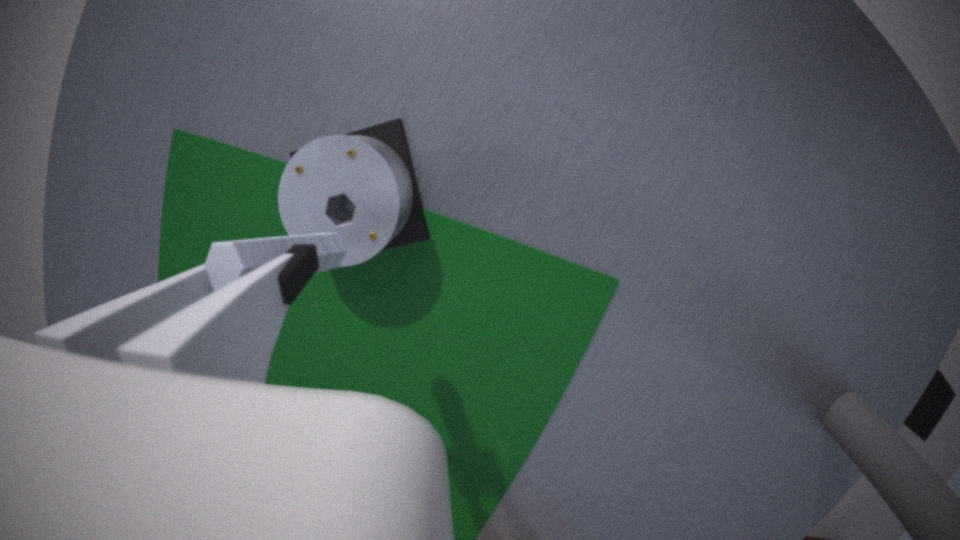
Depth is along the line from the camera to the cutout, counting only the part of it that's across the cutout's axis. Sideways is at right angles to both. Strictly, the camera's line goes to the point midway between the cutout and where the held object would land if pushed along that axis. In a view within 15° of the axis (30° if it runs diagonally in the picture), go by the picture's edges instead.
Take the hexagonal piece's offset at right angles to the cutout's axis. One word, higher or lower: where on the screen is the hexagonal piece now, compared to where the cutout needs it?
lower
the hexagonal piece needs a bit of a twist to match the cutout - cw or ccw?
ccw
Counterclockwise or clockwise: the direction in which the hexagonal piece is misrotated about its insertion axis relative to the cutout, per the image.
clockwise
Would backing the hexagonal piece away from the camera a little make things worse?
No
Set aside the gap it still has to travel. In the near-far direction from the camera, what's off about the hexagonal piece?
It's too near the camera.
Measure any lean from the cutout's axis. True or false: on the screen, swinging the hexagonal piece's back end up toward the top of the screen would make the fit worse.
True
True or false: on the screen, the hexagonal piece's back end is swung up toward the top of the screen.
True
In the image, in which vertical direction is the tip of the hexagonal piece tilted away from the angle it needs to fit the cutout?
Down
